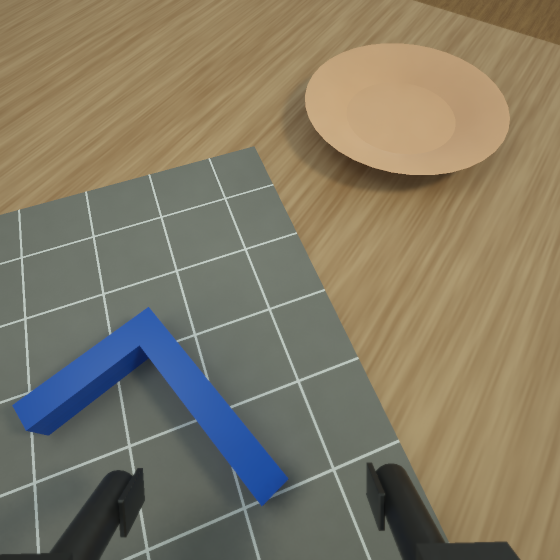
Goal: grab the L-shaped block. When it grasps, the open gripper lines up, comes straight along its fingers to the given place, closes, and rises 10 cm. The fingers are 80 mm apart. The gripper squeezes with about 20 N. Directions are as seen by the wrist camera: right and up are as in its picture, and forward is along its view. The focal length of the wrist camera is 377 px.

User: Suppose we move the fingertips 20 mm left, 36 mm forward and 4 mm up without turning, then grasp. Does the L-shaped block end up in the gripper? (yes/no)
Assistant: yes
